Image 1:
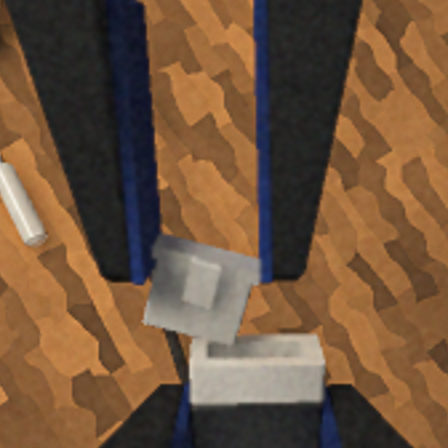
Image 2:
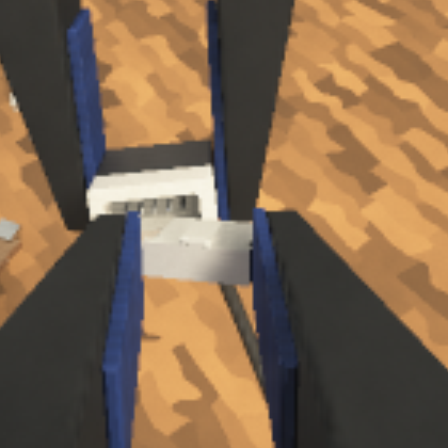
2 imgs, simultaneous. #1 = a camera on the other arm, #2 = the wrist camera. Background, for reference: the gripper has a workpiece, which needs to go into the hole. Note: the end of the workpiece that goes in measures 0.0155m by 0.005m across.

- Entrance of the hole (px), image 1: (256, 349)
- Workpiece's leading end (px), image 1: (190, 328)
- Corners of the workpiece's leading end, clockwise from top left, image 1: (147, 309), (236, 332), (233, 348), (141, 324)
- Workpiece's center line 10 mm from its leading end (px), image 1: (203, 276)
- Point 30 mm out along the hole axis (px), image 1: (257, 167)
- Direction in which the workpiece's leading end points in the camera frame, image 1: [-0.26, 0.84, 0.47]
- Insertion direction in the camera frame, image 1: [0.00, 0.92, 0.40]
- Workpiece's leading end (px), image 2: (218, 233)
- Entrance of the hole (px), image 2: (153, 214)
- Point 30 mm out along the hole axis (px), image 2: (136, 298)
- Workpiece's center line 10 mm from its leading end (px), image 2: (202, 254)
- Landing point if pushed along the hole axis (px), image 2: (218, 228)
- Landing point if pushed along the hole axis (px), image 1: (190, 340)

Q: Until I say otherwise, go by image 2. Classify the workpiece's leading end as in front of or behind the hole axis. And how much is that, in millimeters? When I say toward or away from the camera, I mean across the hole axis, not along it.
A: 1.6 mm behind

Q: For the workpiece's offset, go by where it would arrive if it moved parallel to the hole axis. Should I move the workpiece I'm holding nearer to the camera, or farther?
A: I should move it nearer.

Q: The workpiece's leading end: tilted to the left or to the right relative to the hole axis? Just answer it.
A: Right

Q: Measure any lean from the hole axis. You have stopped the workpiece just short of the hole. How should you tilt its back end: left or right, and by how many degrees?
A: Right, 16°

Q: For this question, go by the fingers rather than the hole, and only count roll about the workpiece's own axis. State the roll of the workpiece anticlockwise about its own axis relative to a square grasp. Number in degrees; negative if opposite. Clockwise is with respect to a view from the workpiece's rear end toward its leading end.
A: -1

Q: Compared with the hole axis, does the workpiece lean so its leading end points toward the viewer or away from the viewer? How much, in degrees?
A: 3 degrees away

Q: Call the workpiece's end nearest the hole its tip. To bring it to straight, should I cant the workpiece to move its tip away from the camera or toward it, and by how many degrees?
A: Tip toward the camera, 3°

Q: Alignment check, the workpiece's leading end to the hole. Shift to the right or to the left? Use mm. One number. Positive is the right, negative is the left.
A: -11.4

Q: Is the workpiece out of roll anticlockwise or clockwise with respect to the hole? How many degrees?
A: 5 degrees clockwise
